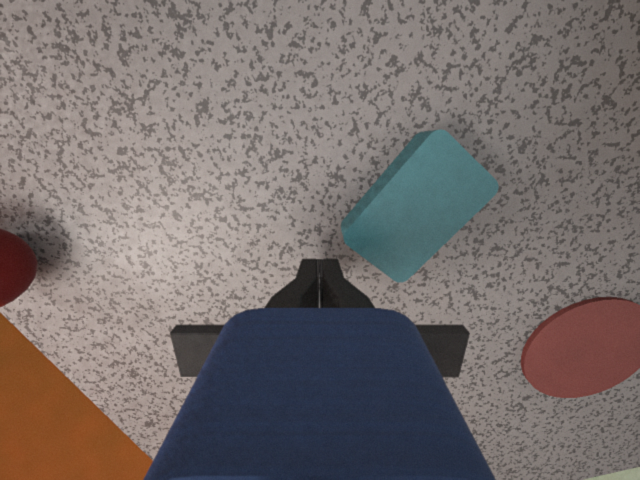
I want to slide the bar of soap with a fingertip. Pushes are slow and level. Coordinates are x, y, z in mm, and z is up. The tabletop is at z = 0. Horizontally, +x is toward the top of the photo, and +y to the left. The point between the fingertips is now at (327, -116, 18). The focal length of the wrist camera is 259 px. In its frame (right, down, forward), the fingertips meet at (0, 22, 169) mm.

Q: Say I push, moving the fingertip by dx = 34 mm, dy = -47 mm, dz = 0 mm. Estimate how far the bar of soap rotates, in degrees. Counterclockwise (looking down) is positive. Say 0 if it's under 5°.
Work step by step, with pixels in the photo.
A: The push goes from (319, 273) to (397, 223).
In the photo, it goes mostly right.
The center of mass is at (411, 209). Projected to the push's height, it's at (415, 211).
The push's line passes through the center of mass.
Pushing right, through the center of mass, slides it with almost no turn.
Answer: 0

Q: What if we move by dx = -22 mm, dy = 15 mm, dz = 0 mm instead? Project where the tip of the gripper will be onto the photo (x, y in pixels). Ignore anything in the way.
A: (297, 302)
